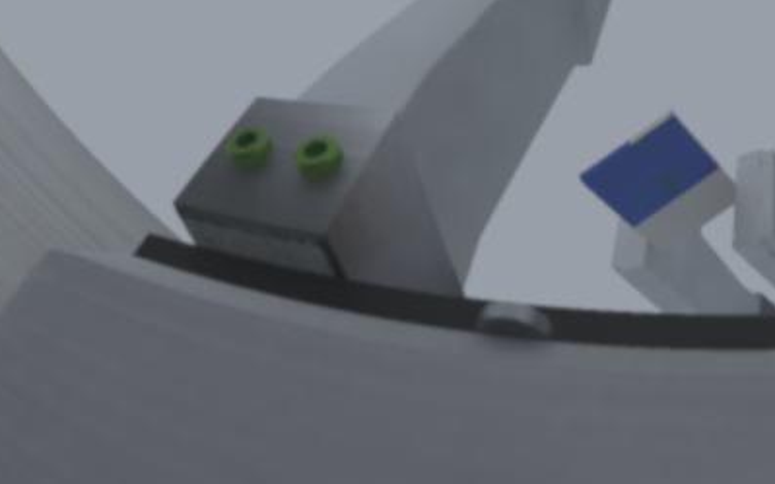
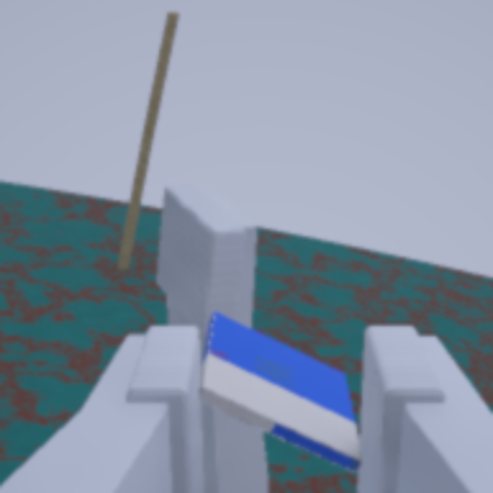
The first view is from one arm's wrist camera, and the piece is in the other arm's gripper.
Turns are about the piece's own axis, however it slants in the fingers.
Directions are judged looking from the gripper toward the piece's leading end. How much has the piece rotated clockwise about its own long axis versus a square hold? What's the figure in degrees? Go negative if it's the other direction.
27

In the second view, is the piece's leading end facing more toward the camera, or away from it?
Away

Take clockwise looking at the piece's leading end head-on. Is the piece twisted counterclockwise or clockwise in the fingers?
Counterclockwise
